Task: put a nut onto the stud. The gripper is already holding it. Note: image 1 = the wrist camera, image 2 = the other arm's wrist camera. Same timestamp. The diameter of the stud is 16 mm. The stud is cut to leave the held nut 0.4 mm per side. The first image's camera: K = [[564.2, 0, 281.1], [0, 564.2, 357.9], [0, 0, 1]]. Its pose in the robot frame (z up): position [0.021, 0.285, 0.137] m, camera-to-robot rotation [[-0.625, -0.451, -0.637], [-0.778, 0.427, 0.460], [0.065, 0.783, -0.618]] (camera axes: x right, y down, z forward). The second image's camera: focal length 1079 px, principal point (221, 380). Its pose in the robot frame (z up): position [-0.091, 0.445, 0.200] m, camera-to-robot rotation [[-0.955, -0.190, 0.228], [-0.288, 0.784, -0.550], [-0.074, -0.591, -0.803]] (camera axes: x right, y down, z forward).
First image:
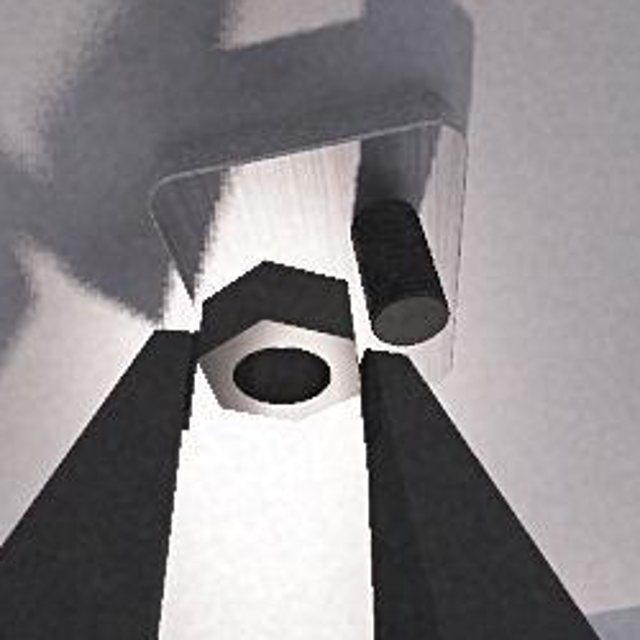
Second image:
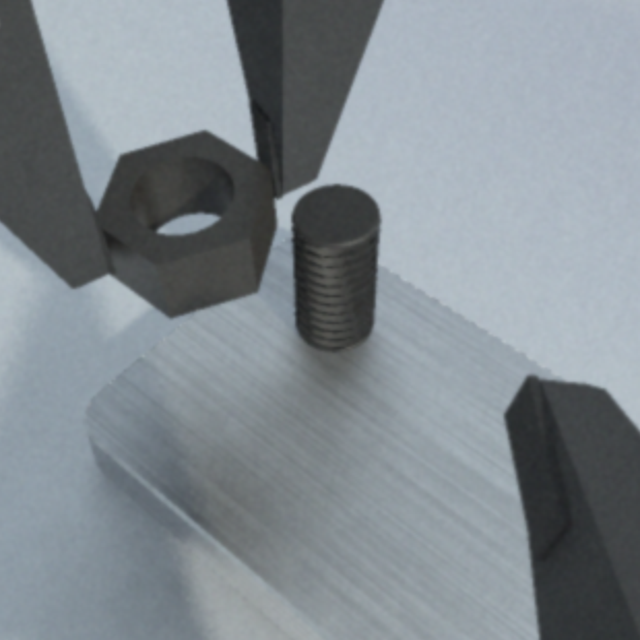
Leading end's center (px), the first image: (282, 317)
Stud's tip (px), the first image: (411, 323)
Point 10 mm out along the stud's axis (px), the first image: (422, 363)
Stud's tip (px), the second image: (336, 213)
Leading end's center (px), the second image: (194, 250)
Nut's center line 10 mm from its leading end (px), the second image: (185, 210)
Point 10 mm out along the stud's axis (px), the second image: (336, 170)
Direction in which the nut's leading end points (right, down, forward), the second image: [0.12, 0.56, 0.82]
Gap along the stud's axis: 2.4 mm
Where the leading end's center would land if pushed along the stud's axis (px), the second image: (195, 260)
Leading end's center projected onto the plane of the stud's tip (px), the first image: (281, 308)

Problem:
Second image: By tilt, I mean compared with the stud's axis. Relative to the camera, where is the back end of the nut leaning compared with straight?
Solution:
Toward the camera

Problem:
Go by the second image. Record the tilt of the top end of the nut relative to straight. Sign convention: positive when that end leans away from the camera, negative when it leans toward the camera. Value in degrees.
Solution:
-2°

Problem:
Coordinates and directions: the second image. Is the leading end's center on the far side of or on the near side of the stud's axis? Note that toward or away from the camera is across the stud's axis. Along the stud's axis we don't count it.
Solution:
Near side

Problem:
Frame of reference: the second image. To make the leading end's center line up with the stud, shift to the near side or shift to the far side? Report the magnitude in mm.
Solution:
9.1 mm to the far side

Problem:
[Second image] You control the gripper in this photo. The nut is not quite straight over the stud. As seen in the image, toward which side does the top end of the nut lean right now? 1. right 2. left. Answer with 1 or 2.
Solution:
2

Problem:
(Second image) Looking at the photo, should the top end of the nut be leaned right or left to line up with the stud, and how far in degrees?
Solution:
Right, 3°
